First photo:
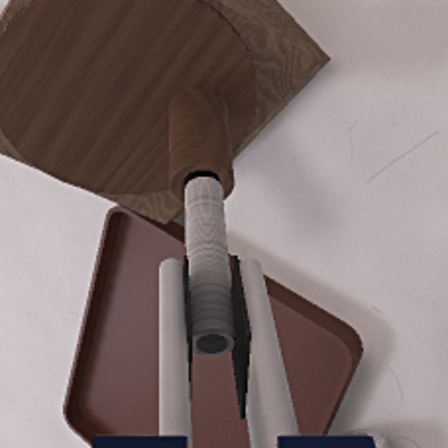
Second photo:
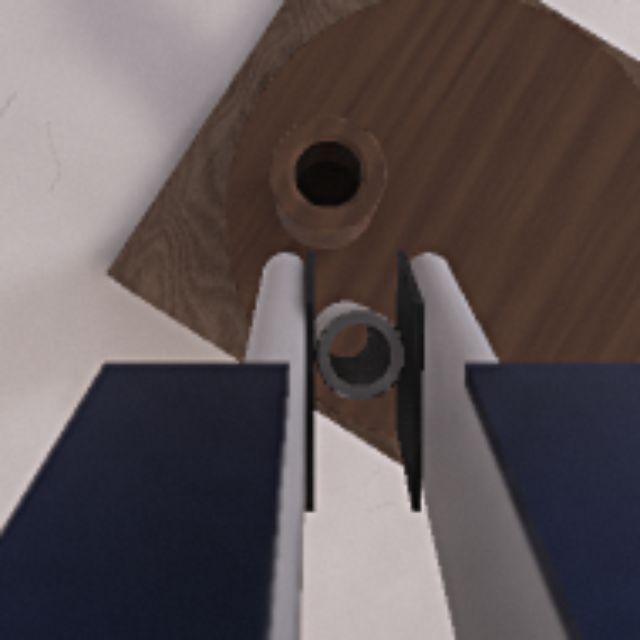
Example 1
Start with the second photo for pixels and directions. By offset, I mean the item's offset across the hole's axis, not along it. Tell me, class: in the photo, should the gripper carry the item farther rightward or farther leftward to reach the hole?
It should carry it farther leftward.

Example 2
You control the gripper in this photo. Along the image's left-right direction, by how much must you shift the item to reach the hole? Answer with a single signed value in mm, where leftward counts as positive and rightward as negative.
+2 mm

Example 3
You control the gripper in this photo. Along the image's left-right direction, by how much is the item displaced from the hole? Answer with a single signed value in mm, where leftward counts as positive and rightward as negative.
-2 mm

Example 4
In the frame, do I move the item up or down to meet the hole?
up

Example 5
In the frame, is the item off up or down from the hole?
down

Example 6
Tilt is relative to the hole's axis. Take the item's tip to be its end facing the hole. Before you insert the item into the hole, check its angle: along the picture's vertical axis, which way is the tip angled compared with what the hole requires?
Up

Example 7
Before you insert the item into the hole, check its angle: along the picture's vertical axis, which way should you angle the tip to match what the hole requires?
Down
